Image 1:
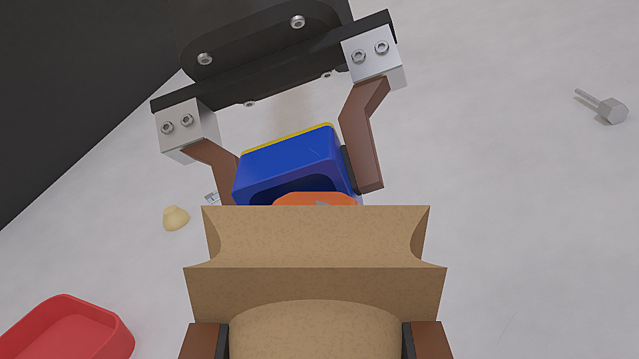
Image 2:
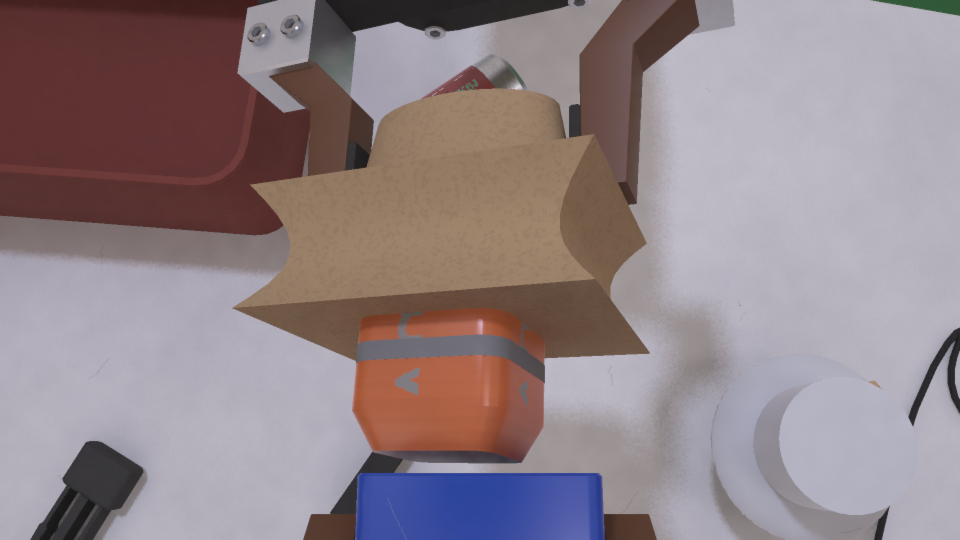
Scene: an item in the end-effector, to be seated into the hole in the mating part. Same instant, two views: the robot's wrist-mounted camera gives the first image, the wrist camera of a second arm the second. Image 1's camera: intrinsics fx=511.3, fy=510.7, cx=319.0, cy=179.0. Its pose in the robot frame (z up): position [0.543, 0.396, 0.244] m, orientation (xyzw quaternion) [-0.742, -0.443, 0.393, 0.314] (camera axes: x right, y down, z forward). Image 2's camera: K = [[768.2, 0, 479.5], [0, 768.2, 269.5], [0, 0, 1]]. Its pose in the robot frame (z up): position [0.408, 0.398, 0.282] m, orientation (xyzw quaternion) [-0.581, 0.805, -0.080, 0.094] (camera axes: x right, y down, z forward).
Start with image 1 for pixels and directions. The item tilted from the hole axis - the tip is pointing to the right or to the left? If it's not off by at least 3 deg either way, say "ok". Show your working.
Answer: Tip at (316, 217)
30 mm back along its center line: (315, 292)
If it were straight, that would be at (317, 286)
The difference has a component of 1.2 px to the left
At about 3.85 px/mm, that's 1.2 / 3.85 = 0.3 mm
Its tail end leans asin(0.3 / 30) = 1° that way, so its tip points to the right
Answer: ok
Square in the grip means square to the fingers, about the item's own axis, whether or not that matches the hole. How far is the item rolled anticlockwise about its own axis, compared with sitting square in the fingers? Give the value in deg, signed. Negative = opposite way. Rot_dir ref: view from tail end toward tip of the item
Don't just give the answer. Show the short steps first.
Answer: Across its tip, its midline runs from (284, 217) to (348, 217)
Square in the fingers, that would run from (284, 217) to (348, 217)
So it's rolled about 0°
Answer: 0
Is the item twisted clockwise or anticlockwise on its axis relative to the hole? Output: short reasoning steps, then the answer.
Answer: Across its tip, its midline runs from (284, 217) to (348, 217)
Matched to the hole, that would run from (286, 225) to (346, 208)
So it's rolled about 21° clockwise
Answer: Clockwise
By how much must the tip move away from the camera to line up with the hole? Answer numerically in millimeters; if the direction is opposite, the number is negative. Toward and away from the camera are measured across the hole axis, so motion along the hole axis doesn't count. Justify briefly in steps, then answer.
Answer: Image 1: tip at (316, 217), hole at (301, 217)
Image 2: tip at (449, 457), hole at (480, 473)
Let g be the gap along the axis, d the offset away from image 1's camera, and s the offset to the right in image 1
s ≈ 4.4 mm
In image 1 it looks -0.2 mm out along the axis: 0.6 g + 0.8 d - 0.02 s = -0.2
In image 2 it looks 2.5 mm out along the axis: 1.0 g = 2.5
Solving: g = 2.5 mm, d = -2.0 mm
Answer: +2.0
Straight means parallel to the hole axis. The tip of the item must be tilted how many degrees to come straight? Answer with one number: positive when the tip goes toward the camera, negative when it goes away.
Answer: -5°
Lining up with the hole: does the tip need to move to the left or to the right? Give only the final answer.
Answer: Left
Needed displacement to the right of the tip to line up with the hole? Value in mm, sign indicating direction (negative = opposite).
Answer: -4.4
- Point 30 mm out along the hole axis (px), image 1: (299, 285)
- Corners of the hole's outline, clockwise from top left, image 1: (243, 197), (327, 168), (357, 236), (279, 260)
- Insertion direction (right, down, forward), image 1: [-0.01, -0.54, 0.84]
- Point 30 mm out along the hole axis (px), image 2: (480, 289)
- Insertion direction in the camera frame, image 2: [0.00, 0.97, -0.26]
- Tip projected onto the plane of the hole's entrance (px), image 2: (449, 473)
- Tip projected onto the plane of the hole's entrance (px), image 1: (315, 212)
